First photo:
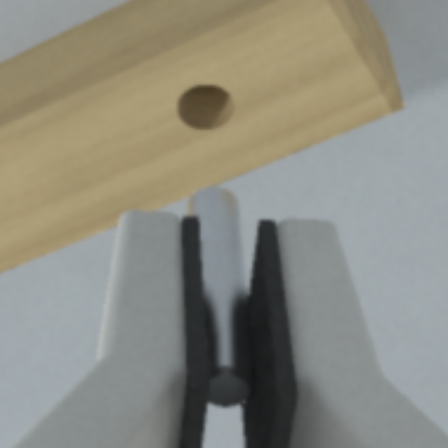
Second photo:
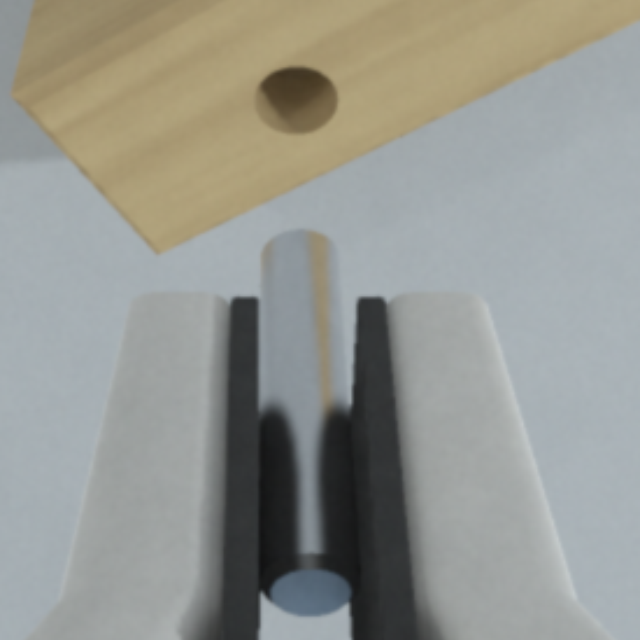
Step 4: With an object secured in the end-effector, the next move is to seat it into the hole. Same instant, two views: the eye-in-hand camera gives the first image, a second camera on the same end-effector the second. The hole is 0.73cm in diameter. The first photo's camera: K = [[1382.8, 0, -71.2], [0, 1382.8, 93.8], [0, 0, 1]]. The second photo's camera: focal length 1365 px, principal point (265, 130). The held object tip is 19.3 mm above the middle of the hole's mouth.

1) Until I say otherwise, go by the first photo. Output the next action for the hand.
It's lined up and straight, so push it straight in.
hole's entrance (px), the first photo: (205, 107)
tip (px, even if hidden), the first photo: (212, 203)
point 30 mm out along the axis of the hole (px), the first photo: (216, 266)
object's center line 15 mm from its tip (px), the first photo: (219, 292)
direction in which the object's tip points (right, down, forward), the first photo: [0.12, -0.58, 0.80]
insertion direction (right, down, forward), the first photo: [0.12, -0.58, 0.80]
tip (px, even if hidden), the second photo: (299, 253)
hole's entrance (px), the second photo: (296, 101)
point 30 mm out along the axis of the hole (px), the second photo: (303, 356)
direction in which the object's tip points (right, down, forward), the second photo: [0.00, -0.61, 0.80]
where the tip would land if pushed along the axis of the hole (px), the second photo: (295, 103)
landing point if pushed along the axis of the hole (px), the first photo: (206, 106)
